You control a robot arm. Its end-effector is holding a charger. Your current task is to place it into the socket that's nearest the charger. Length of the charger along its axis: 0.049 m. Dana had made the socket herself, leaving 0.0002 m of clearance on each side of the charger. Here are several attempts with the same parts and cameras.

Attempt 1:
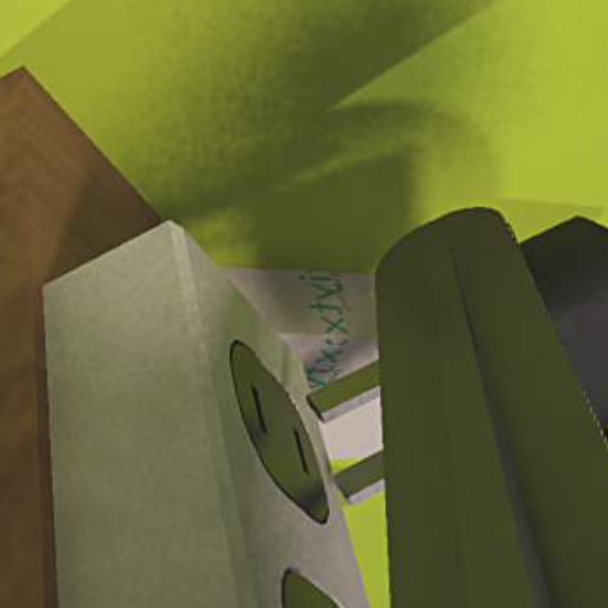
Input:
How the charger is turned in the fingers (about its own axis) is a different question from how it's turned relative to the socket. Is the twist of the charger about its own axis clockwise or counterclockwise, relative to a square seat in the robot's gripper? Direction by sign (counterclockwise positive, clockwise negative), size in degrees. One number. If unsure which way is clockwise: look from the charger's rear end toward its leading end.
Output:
1
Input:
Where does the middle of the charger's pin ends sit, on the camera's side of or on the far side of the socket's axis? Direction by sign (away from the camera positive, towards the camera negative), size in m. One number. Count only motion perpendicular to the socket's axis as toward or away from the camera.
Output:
0.0070

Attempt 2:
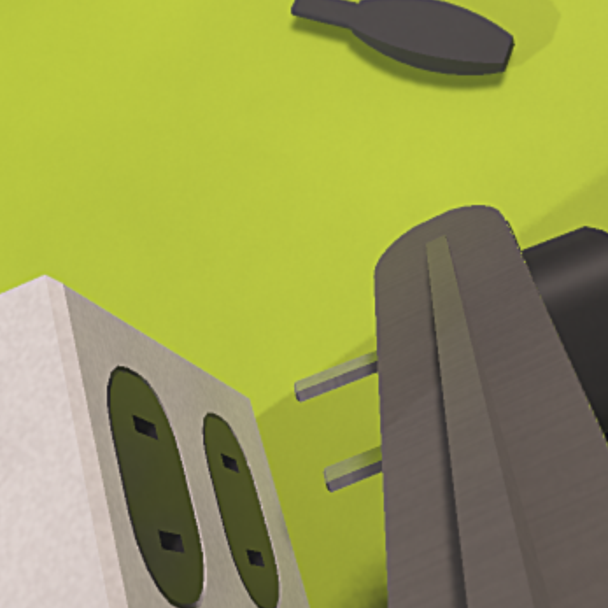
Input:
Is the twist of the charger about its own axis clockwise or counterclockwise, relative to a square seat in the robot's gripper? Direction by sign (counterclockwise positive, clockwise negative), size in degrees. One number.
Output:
-16
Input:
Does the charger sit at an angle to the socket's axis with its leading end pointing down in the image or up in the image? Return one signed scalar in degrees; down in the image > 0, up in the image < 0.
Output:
-2
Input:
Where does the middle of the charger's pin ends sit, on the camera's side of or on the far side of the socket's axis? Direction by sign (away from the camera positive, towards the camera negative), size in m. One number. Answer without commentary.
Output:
0.0012

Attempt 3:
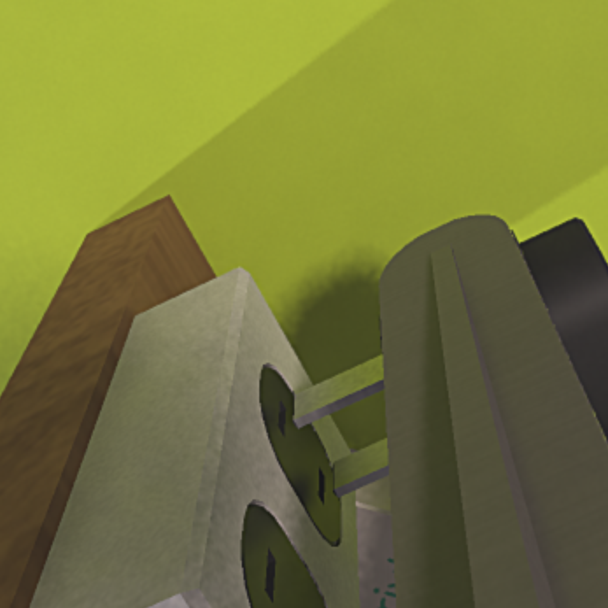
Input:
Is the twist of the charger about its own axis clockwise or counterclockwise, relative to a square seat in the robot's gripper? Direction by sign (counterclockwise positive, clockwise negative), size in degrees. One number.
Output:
0
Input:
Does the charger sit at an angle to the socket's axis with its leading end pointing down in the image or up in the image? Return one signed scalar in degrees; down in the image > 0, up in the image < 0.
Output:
0
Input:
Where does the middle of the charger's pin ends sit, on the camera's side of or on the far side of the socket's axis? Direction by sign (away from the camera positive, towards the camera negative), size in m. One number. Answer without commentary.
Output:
0.0000

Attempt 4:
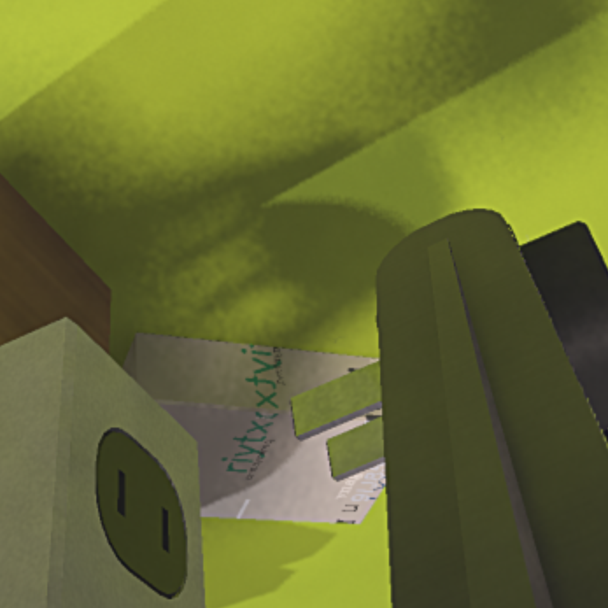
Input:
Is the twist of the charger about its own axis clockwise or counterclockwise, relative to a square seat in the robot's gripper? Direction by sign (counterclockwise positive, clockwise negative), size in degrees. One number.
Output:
24
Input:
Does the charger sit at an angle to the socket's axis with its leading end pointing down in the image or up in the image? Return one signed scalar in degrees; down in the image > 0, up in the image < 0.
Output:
0

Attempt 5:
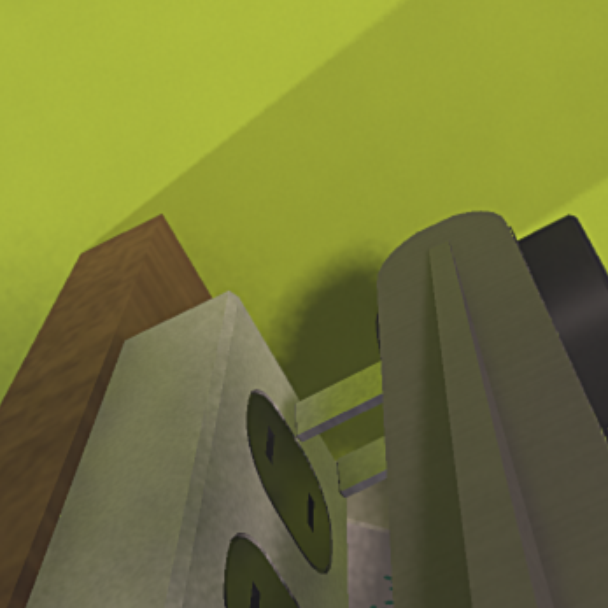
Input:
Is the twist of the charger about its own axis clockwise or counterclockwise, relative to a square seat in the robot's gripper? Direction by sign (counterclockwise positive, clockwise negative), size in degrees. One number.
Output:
10
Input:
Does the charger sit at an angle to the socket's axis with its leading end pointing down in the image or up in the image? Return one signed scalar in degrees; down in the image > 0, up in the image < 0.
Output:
1
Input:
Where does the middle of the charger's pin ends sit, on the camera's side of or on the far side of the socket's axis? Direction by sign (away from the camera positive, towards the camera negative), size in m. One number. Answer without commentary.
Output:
0.0009
